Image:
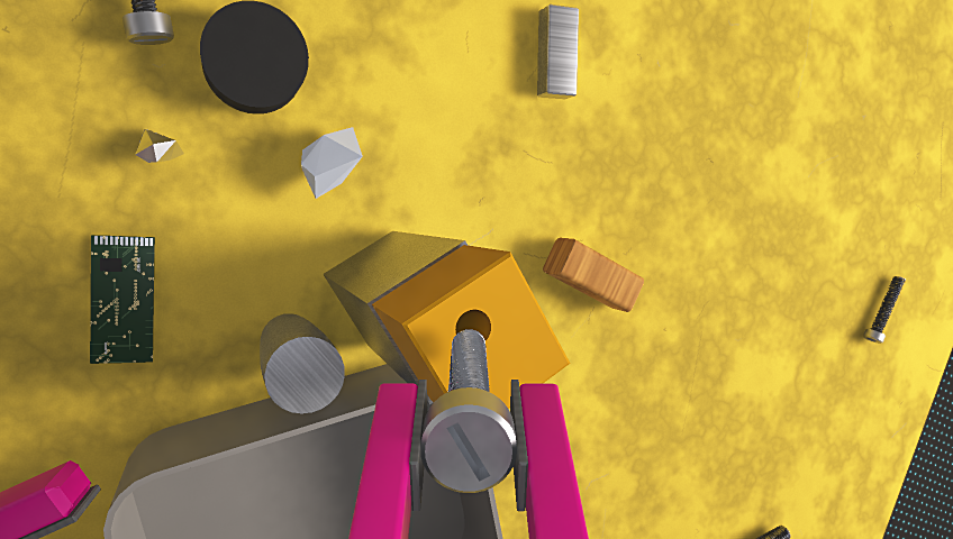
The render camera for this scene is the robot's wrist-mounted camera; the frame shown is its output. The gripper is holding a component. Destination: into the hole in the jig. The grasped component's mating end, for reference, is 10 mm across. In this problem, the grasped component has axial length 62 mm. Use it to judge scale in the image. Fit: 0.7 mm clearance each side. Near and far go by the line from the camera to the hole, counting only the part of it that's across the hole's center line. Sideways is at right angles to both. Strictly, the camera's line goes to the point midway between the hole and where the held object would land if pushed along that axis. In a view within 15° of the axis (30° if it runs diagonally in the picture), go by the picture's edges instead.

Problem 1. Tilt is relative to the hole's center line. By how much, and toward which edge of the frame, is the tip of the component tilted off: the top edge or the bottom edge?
17° toward the top edge
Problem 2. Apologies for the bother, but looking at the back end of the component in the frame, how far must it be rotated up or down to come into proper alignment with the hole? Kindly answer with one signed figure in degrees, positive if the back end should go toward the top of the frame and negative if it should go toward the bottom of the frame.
+17°
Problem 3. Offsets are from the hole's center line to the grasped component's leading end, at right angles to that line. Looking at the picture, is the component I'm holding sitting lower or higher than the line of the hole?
lower
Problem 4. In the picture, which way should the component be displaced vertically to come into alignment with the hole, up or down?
Up
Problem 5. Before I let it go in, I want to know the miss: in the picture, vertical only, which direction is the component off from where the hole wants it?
Down
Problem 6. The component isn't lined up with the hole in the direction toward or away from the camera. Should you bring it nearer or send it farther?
Farther
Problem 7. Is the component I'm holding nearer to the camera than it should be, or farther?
It's nearer than it should be.
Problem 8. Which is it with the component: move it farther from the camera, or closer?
Move it farther from the camera, 2 mm.
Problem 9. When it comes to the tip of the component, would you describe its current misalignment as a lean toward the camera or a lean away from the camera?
Away
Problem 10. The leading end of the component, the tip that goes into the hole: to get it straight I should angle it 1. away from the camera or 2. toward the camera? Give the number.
2
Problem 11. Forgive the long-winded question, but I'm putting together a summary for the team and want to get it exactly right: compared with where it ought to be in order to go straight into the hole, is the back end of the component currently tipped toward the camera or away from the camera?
Toward
